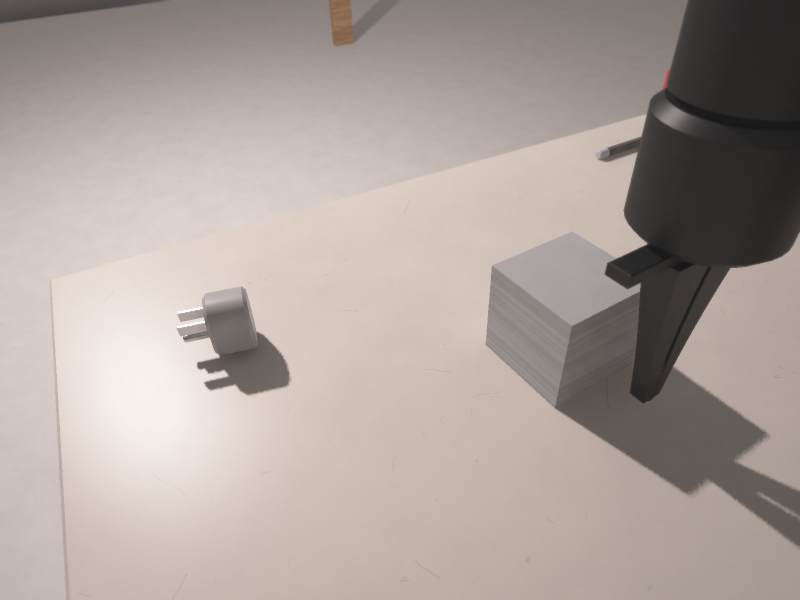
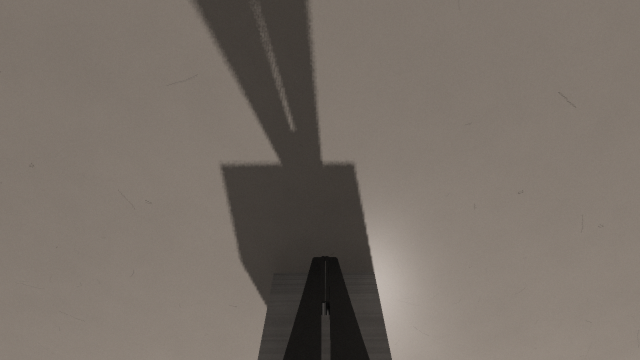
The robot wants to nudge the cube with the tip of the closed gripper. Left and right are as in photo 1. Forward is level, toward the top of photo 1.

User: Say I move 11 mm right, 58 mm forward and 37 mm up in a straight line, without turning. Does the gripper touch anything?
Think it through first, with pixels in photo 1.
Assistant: Path of the gripper's tip: (643, 395) to (645, 259)
Height above the table: 19 mm to 56 mm
After 37 mm, a finger hits the cube at (640, 314).
Answer: Yes.
